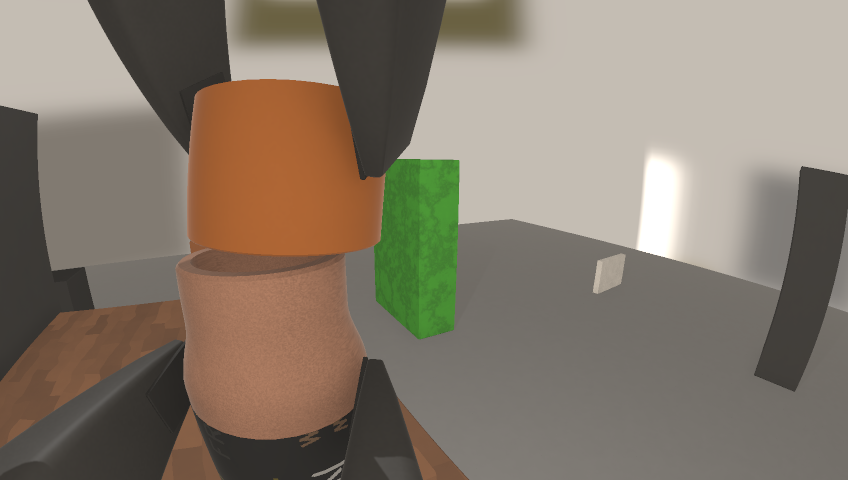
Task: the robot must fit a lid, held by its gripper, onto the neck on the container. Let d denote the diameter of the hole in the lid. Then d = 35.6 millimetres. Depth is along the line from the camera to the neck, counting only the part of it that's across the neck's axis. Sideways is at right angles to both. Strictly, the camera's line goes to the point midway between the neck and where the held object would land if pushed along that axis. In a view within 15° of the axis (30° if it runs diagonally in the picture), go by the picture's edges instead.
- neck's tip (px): [259, 253]
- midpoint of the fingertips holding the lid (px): [288, 156]
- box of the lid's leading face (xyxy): [187, 220, 380, 257]
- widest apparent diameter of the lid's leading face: 193 px
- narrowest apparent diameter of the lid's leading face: 37 px
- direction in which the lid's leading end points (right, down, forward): [-0.09, 0.98, 0.16]
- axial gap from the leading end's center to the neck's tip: 3.3 mm
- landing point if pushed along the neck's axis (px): [285, 250]
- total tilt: 5°
